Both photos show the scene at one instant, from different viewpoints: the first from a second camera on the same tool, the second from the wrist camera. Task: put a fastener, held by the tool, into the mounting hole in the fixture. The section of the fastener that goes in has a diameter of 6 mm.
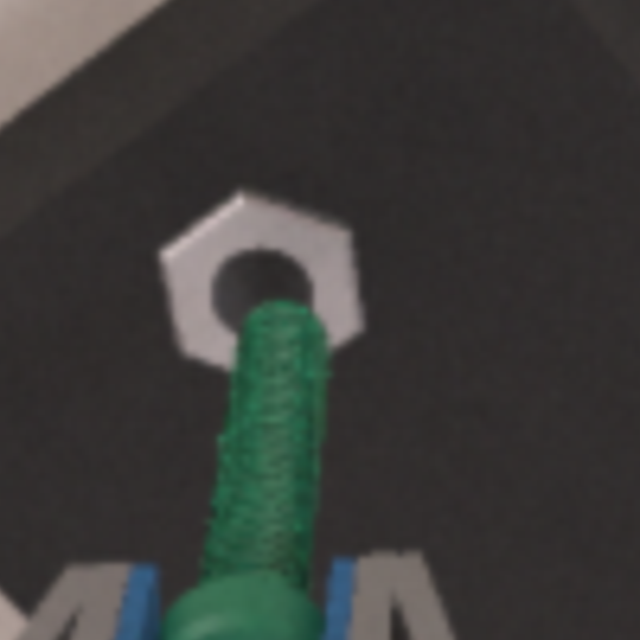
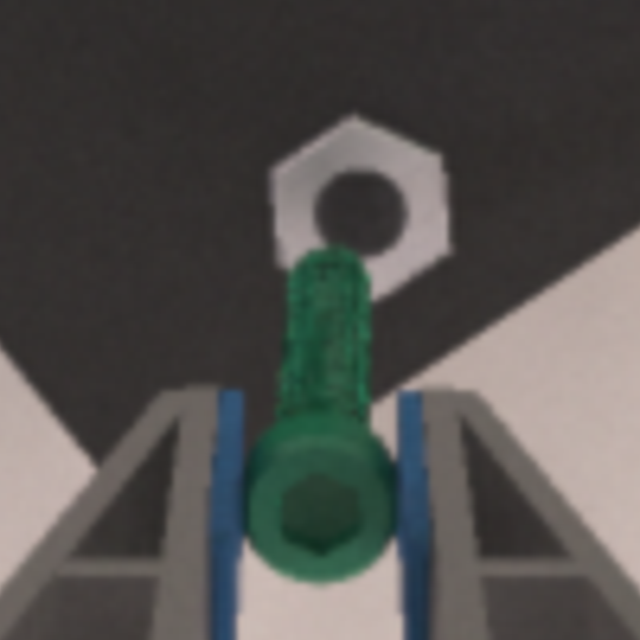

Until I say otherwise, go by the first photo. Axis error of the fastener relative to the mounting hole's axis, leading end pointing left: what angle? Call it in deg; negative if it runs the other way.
1
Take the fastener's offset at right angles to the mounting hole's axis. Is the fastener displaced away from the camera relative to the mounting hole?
No
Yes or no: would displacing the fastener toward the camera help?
No
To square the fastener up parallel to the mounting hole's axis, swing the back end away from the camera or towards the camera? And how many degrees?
0°
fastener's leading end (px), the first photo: (283, 341)
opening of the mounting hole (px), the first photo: (262, 295)
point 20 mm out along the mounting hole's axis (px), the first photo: (236, 437)
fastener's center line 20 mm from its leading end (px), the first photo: (265, 496)
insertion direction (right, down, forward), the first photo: [0.00, -0.41, 0.91]
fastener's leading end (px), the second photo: (329, 283)
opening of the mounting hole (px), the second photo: (360, 214)
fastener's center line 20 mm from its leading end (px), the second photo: (324, 385)
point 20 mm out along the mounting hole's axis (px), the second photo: (364, 303)
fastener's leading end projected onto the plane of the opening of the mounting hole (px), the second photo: (329, 237)
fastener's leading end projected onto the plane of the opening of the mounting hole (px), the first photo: (295, 270)
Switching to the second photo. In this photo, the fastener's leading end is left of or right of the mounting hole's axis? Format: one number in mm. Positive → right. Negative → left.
-2.3
